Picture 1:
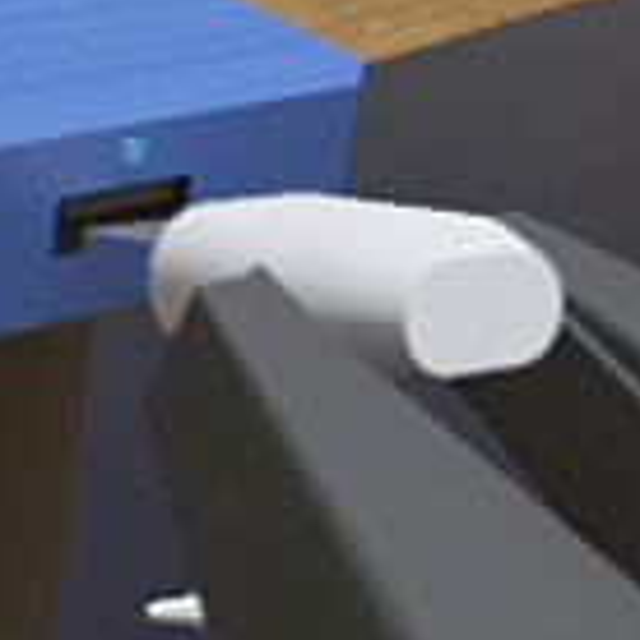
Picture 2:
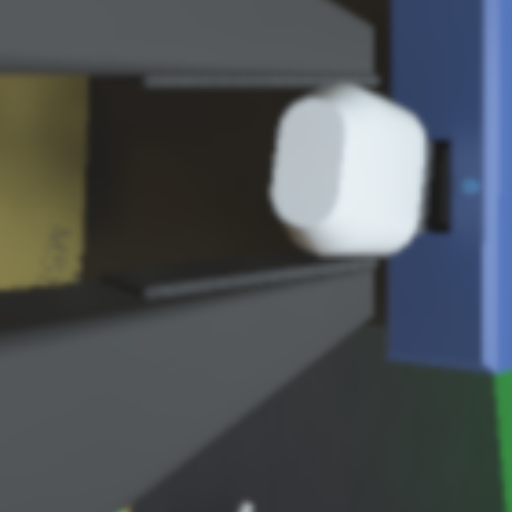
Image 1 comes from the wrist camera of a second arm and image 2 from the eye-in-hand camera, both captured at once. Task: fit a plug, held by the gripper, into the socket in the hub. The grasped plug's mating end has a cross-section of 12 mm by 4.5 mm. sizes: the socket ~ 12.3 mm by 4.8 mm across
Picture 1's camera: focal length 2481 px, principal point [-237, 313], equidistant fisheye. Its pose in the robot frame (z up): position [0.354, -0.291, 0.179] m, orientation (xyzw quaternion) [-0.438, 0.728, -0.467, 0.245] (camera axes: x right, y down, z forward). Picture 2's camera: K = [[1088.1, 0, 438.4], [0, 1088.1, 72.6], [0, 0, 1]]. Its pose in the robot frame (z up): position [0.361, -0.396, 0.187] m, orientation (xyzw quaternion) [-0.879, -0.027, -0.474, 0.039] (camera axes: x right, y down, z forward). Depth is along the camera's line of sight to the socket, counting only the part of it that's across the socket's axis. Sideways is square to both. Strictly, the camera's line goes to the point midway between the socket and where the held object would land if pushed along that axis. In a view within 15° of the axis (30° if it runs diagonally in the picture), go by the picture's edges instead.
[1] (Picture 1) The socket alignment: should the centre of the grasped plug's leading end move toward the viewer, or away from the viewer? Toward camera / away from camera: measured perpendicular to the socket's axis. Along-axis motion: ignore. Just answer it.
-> toward
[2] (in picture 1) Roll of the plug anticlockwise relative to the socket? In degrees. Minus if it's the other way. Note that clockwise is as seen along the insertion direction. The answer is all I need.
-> -3
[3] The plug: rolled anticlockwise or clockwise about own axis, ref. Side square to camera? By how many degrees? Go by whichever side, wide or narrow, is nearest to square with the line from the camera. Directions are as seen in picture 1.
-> anticlockwise, 14°
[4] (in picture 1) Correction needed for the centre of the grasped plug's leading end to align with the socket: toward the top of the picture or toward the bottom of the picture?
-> up
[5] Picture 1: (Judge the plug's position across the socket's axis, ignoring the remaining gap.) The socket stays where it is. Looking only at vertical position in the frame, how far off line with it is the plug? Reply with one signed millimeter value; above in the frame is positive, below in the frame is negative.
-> -1.1 mm
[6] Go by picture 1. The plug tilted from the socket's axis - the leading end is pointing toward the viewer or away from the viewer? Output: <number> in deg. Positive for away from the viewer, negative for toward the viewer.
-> 14
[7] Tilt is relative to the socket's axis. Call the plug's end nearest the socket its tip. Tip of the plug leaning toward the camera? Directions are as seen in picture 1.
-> No
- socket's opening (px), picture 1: [122, 215]
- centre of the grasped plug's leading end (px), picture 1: [153, 252]
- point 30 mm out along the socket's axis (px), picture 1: [403, 394]
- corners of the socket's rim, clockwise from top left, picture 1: [57, 198], [192, 172], [184, 231], [50, 259]
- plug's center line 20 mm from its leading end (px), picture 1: [324, 283]
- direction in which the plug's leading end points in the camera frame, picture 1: [-0.42, -0.12, 0.90]
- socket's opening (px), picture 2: [436, 185]
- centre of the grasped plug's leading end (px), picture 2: [411, 186]
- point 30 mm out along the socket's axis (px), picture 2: [283, 186]
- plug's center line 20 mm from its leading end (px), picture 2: [361, 174]
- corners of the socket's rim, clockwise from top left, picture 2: [422, 139], [452, 138], [451, 234], [420, 232]
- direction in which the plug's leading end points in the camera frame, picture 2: [0.26, 0.17, 0.95]
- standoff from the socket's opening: 3.7 mm
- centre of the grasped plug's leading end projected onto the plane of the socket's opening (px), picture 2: [427, 186]
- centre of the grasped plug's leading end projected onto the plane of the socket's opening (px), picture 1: [121, 232]
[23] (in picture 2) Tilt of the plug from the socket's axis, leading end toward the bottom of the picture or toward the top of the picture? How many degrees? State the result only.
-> down, 4°
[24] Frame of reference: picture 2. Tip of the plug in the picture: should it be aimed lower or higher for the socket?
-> higher
